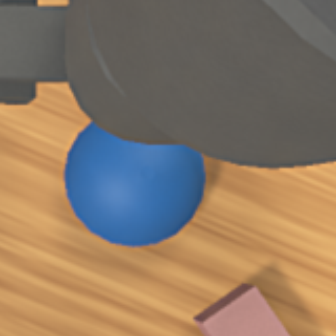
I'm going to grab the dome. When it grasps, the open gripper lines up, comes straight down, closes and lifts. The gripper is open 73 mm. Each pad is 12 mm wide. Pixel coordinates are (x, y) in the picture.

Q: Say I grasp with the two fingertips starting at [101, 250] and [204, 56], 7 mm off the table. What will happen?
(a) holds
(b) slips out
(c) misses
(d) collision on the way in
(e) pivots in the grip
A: a
